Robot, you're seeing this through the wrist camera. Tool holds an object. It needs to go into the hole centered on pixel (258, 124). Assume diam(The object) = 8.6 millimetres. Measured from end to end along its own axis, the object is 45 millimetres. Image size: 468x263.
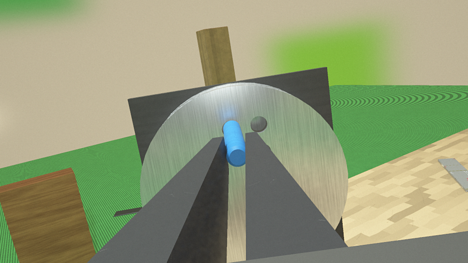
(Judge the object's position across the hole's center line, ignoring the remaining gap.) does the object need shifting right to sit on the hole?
yes

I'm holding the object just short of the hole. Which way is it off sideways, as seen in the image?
Left.

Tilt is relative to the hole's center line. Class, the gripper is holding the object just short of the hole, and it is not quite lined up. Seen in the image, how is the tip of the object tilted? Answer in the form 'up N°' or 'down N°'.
up 3°

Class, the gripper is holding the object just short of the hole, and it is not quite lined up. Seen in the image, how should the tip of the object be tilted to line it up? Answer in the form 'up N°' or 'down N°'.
down 3°

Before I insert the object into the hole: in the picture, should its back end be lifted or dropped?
Lifted
